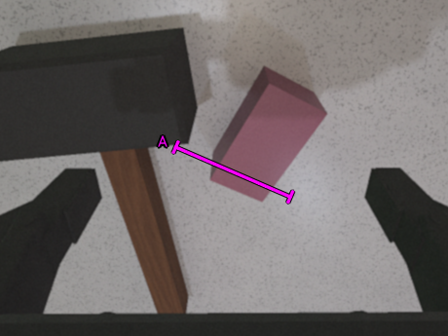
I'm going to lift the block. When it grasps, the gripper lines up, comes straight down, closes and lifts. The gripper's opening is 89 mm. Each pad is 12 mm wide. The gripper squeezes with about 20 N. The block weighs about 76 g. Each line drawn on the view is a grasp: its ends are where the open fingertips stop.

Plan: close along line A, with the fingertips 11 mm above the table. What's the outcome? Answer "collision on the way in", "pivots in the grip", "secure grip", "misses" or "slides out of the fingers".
secure grip
